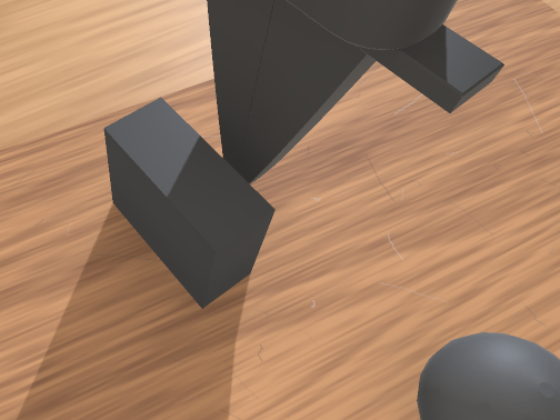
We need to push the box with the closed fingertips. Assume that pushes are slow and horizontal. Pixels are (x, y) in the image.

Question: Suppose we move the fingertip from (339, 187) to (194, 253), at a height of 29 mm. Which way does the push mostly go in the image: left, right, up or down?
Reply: left

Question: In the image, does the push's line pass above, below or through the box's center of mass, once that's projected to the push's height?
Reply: Below it

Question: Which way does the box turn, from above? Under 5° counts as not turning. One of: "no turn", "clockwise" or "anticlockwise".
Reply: clockwise
